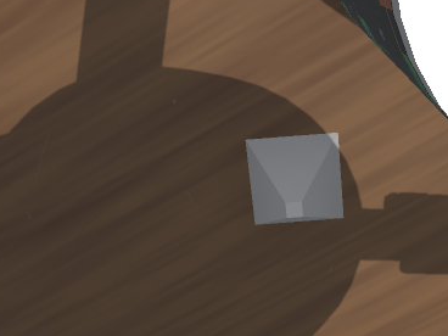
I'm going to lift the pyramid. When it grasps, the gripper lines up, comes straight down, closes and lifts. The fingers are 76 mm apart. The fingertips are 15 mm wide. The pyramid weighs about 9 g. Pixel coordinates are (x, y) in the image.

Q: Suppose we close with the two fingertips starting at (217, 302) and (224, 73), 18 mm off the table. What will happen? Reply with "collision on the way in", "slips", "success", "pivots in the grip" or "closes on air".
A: closes on air
